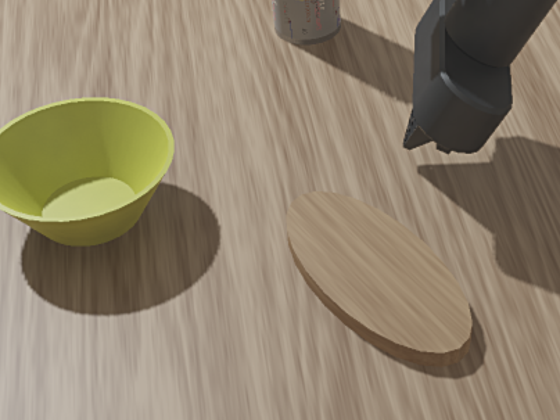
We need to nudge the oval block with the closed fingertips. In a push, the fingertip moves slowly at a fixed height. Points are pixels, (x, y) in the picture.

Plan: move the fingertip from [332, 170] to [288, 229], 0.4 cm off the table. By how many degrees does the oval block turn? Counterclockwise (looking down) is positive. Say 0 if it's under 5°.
19
